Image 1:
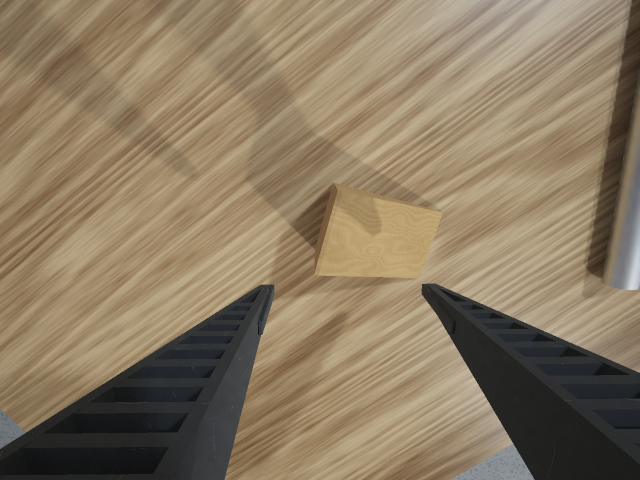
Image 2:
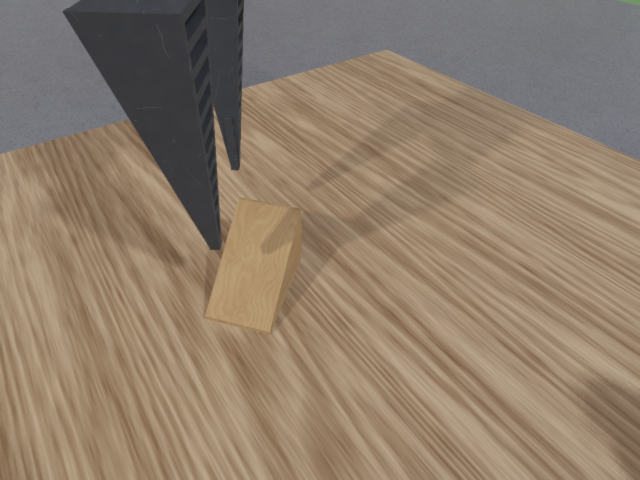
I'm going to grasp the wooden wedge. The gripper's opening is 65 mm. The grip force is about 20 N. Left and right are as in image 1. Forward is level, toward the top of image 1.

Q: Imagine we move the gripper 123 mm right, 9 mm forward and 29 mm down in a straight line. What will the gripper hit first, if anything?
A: Nothing
